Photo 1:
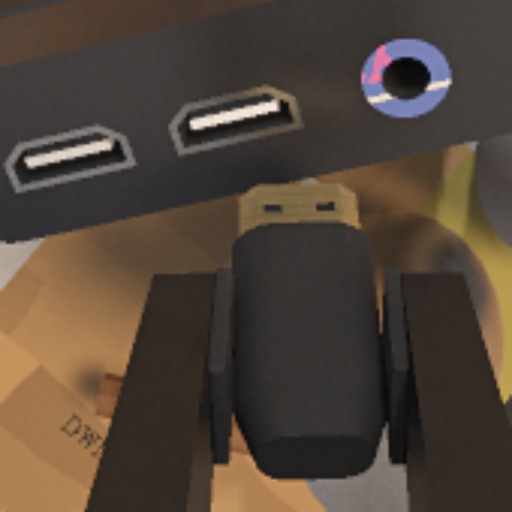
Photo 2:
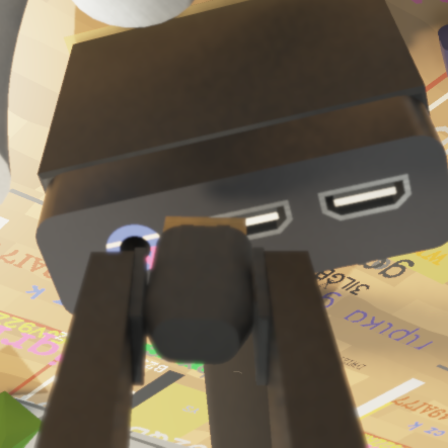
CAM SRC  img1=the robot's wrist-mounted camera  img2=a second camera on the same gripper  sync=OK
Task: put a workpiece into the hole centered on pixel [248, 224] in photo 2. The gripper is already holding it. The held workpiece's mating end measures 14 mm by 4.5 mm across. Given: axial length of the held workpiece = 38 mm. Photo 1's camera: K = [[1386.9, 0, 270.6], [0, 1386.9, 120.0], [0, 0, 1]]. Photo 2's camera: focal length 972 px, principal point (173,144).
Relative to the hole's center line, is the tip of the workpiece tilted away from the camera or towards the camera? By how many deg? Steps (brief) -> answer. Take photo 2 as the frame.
Tip at (206,228)
30 mm back along its center line: (198,312)
If it were straight, that would be at (208,342)
The difference has a component of 28.3 px towards the camera
At about 5.3 px/mm, that's 28.3 / 5.3 = 5.3 mm
Its back end leans asin(5.3 / 30) = 10° that way, so its tip points away from the camera
Final answer: Away, 10°
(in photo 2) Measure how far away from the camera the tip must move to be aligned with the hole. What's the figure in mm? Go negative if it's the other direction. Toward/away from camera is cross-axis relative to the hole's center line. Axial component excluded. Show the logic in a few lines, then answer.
Photo 2: tip at (206,228), hole at (248,224)
Photo 1: tip at (297,197), hole at (233,118)
Let g be the gap along the axis, d the offset away from photo 2's camera, and s the offset to the right in photo 2
s ≈ -7.6 mm
In photo 2 it looks 0.1 mm out along the axis: 0.56 g + 0.83 d + 0.03 s = 0.1
In photo 1 it looks 8.8 mm out along the axis: 0.49 g - 0.86 d + 0.14 s = 8.8
Solving: g = 9.5 mm, d = -6.0 mm
Final answer: 6.0
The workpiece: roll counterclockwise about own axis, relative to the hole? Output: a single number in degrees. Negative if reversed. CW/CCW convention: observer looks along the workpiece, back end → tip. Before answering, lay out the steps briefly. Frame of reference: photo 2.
Across its tip, its midline runs from (166,227) to (246,229)
Matched to the hole, that would run from (167,236) to (245,220)
So it's rolled about 14° clockwise
Final answer: -14
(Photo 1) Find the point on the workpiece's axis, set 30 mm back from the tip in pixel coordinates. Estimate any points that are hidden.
(310,392)
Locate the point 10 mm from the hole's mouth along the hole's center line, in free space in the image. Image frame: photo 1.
(229,159)
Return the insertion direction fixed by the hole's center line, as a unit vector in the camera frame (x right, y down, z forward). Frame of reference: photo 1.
[0.02, -0.49, 0.87]
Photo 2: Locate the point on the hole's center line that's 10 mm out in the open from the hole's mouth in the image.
(251,255)
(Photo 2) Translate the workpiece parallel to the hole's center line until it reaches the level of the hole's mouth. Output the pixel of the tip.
(205,199)
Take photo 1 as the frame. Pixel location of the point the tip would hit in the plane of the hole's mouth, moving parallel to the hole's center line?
(297,156)
